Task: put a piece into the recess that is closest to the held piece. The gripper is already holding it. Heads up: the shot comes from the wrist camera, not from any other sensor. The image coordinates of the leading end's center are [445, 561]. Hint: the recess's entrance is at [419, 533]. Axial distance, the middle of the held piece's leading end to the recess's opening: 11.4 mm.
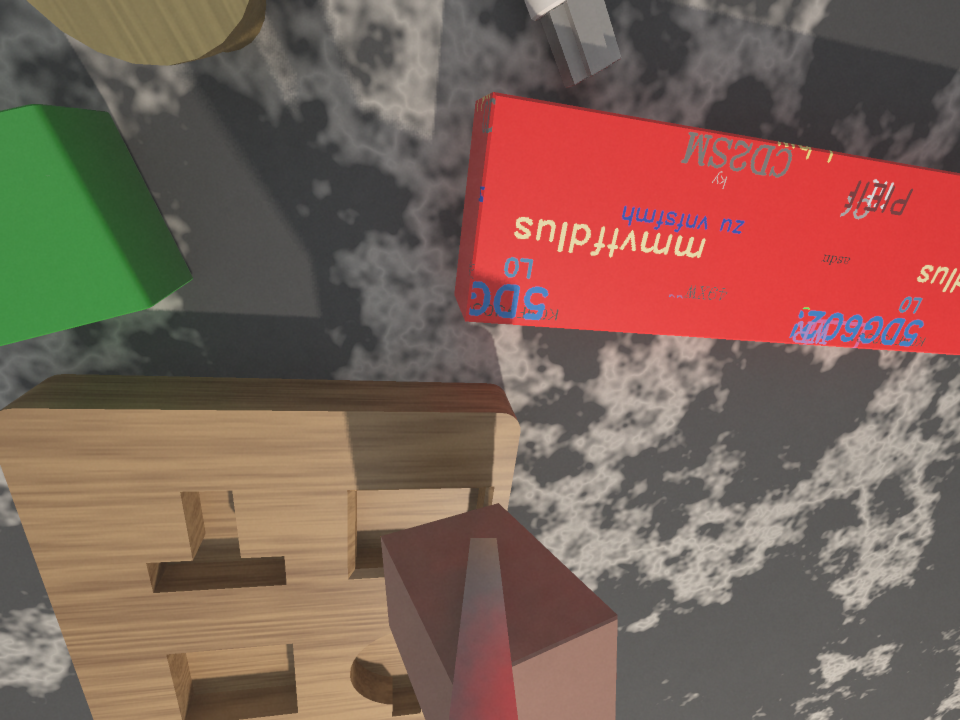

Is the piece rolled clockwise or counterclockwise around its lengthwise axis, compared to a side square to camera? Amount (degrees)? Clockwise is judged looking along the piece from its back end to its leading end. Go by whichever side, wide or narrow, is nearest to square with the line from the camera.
25° clockwise

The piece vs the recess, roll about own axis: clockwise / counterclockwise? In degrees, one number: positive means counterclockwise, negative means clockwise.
5

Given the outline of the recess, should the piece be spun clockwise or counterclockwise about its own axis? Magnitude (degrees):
5° clockwise

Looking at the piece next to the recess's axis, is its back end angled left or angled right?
right

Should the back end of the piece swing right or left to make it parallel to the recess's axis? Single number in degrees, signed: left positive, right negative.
16

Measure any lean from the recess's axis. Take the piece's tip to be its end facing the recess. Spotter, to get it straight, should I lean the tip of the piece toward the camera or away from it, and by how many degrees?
Toward the camera, 13°

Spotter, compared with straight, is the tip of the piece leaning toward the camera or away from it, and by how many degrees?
Away from the camera, 13°

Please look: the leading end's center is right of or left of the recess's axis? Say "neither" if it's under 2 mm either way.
right

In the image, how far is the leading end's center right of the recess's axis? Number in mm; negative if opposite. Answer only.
6
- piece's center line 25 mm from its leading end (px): [484, 620]
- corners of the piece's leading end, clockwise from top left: [382, 536], [496, 504], [499, 582], [390, 622]
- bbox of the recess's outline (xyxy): [354, 492, 487, 574]
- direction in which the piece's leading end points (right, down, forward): [-0.43, -0.17, 0.88]
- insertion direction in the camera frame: [-0.17, -0.41, 0.89]
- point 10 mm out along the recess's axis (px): [421, 560]
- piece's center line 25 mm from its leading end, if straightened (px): [455, 647]
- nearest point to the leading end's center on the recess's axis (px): [421, 564]
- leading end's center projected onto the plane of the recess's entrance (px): [441, 530]
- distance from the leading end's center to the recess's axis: 6 mm
